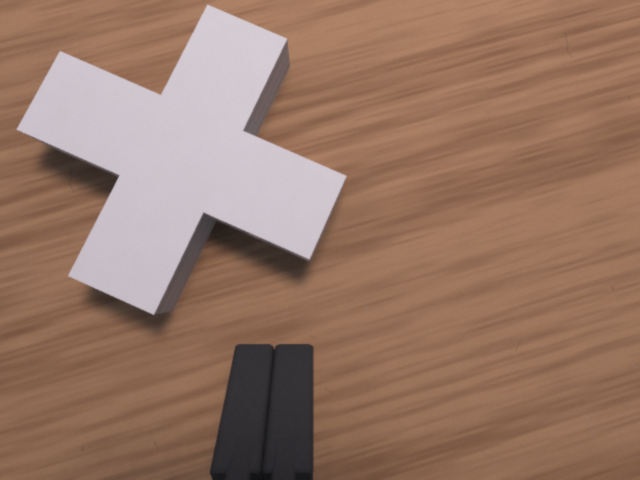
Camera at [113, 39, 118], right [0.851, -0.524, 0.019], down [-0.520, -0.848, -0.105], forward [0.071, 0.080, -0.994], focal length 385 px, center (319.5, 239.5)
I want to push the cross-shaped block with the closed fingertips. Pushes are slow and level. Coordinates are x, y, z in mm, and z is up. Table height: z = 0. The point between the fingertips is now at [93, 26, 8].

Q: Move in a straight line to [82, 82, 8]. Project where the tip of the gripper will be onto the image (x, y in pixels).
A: [141, 210]

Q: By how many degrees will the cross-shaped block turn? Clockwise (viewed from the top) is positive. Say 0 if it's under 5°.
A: 29

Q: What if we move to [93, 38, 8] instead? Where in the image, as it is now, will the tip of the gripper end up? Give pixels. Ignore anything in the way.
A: [253, 322]
